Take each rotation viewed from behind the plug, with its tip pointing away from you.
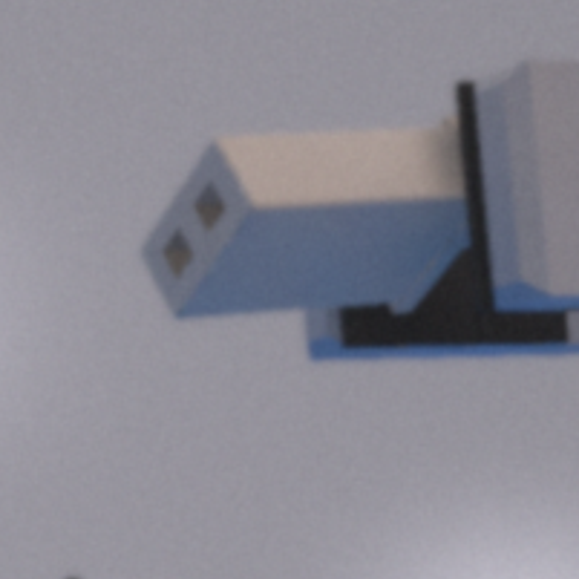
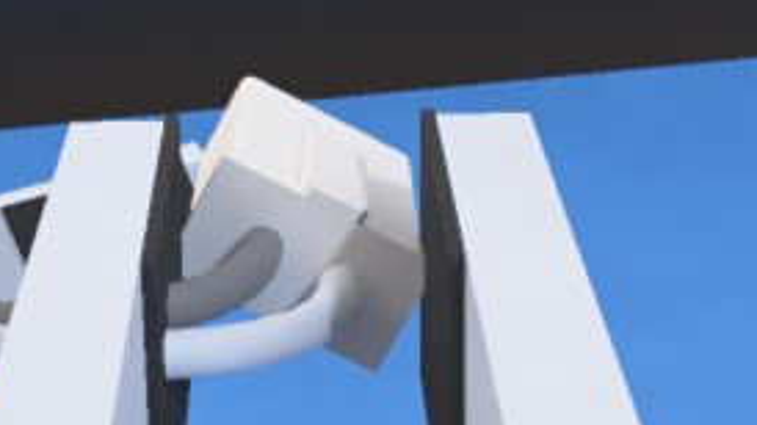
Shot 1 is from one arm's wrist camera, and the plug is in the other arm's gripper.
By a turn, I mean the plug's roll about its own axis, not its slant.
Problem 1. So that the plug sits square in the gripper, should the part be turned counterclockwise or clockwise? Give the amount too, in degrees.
29° counterclockwise
